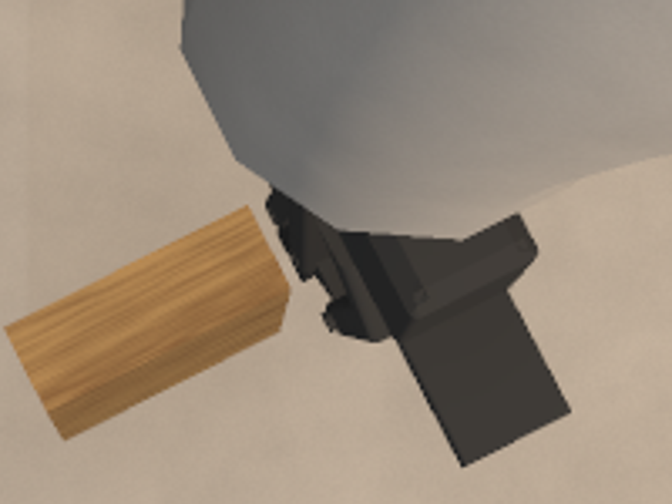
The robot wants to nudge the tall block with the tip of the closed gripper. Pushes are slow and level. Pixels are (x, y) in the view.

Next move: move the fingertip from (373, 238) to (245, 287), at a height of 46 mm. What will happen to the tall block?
It slides along with almost no turn.
